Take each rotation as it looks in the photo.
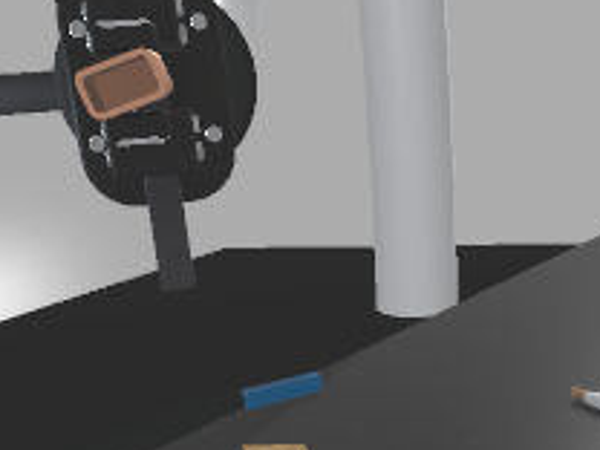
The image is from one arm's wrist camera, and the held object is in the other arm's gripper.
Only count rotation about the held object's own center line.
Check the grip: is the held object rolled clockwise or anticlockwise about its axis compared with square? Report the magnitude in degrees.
16 degrees anticlockwise
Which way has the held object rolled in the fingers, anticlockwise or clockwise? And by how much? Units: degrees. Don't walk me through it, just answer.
16 degrees anticlockwise
